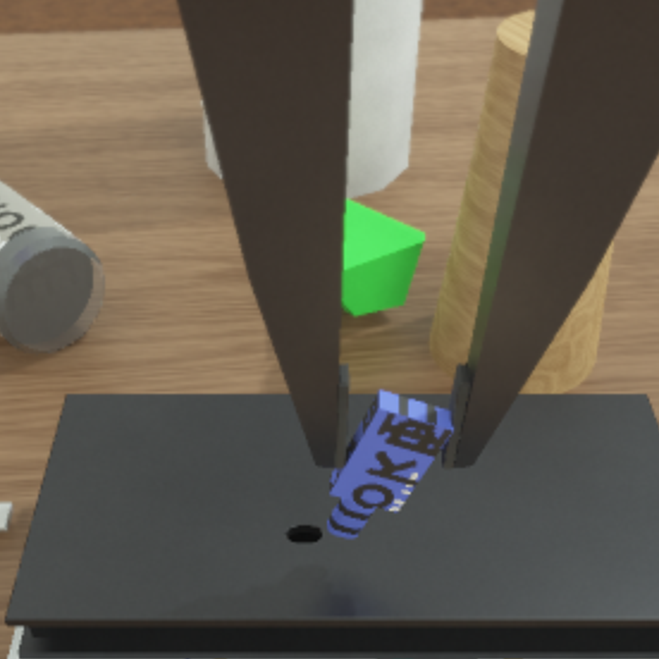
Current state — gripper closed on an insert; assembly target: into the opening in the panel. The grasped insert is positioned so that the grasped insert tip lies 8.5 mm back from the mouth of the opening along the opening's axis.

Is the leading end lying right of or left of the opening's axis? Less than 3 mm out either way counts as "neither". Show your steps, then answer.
Leading end at [342, 528], opening at [304, 533]
Gap along the axis ≈ 8.5 mm
Pushed straight in, it lands at [341, 561]
Its miss has a component of 37.1 px right
Scale that way ≈ 5.52 px/mm
Offset = 37.1 / 5.52 = 6.7 mm
So: right
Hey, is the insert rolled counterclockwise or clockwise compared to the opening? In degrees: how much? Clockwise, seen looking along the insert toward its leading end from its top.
3° clockwise
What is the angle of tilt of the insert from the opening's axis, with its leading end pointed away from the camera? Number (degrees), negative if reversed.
6
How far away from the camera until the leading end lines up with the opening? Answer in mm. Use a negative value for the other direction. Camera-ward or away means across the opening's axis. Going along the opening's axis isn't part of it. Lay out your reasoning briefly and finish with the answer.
Leading end at [342, 528], opening at [304, 533]
Gap along the axis ≈ 8.5 mm
Pushed straight in, it lands at [341, 561]
Its miss has a component of 27.1 px towards the camera
Scale that way ≈ 4.11 px/mm
Offset = 27.1 / 4.11 = 6.6 mm
So: 6.6
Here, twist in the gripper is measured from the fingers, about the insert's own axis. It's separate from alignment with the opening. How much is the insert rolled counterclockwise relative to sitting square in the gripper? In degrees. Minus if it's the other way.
-4
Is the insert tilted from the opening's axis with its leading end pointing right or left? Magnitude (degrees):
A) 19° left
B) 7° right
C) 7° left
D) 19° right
A
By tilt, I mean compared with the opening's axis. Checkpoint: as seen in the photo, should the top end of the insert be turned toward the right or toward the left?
left
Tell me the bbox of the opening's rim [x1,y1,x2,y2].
[287, 525, 321, 542]
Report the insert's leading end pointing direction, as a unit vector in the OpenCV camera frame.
[-0.32, 0.54, 0.78]
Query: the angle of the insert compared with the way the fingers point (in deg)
19
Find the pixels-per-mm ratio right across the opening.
5.4
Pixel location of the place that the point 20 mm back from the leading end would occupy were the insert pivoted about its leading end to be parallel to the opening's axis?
[345, 441]
